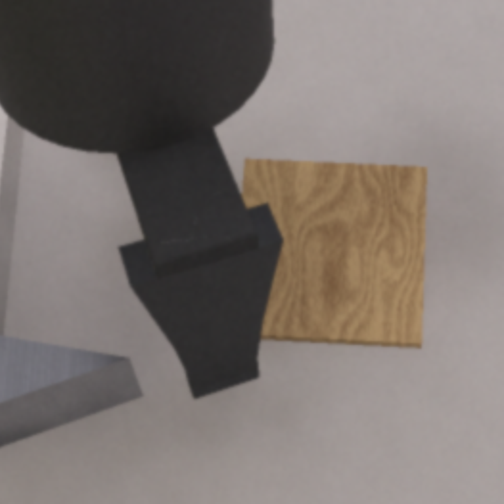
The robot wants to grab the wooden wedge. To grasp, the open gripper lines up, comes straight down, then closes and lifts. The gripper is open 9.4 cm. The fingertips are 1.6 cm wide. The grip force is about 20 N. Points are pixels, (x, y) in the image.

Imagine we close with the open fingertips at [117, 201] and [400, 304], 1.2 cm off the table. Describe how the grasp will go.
It slips out of the fingers as they lift.
